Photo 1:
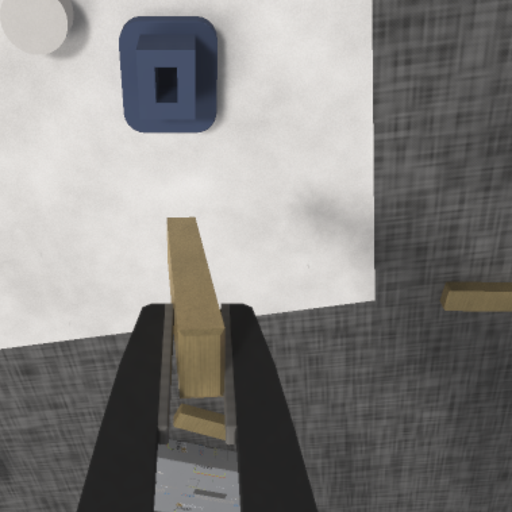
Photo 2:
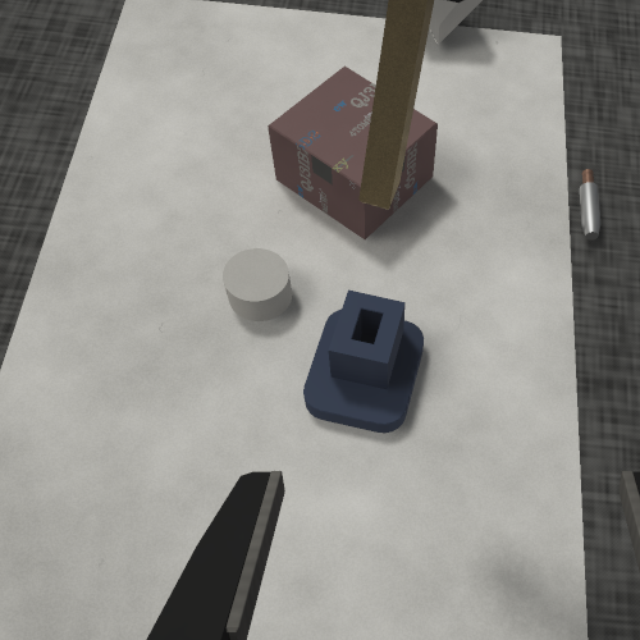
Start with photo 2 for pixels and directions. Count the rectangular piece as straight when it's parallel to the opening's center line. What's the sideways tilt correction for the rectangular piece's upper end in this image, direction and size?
Left, 8°
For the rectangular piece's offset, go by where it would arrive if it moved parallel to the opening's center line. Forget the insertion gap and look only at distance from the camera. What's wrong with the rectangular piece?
Too close to the camera.
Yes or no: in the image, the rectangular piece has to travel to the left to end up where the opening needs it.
Yes
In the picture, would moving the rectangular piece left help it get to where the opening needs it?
Yes
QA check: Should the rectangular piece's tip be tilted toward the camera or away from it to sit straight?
The tip should be tilted 15° away from the camera.
